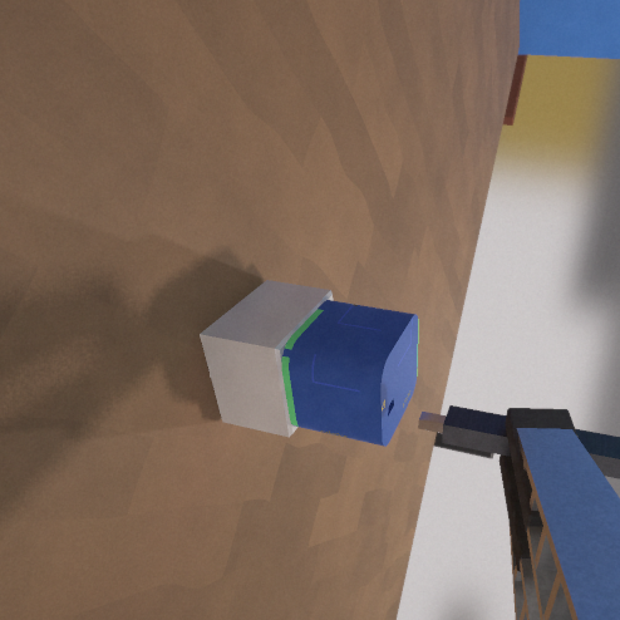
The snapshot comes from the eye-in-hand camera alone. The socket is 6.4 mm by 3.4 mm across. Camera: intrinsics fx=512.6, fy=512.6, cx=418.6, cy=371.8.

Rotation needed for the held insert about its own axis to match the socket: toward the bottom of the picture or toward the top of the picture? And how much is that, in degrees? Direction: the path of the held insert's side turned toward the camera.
Hard to tell from this view: somewhere between 23° up and 7° down. I'd look again from closer, or from another side.
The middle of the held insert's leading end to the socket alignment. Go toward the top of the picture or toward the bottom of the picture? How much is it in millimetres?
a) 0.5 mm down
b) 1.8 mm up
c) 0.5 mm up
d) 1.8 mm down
b
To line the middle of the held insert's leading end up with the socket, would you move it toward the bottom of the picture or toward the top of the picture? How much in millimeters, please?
1.8 mm up
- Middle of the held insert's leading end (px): (420, 418)
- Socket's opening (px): (391, 406)
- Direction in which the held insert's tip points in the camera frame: [-0.96, -0.17, 0.20]
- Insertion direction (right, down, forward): [-0.96, -0.18, 0.22]
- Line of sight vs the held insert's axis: 80°
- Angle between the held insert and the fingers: 75°
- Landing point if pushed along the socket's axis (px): (388, 411)
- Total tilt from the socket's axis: 1°
